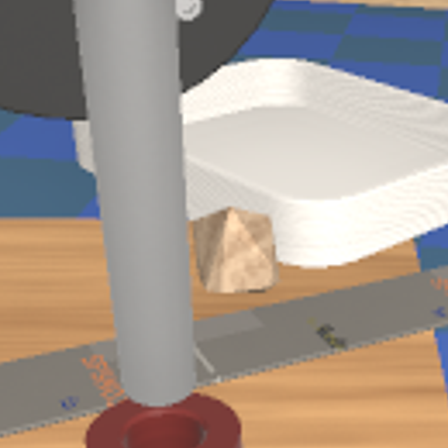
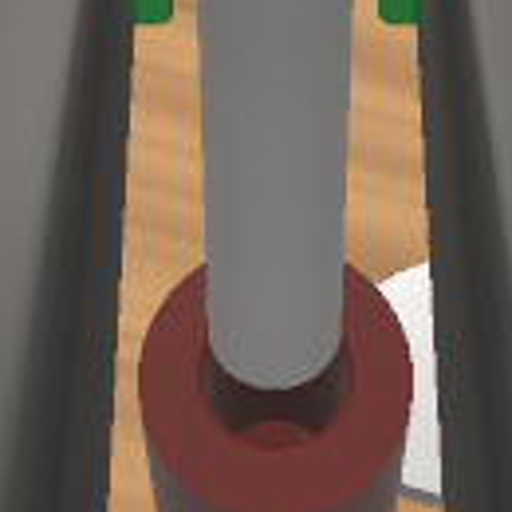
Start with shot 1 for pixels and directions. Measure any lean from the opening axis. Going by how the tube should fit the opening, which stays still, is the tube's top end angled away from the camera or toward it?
The top end is angled 11 degrees toward the camera.
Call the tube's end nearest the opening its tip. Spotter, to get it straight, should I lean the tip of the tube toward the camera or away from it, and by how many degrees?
Toward the camera, 11°
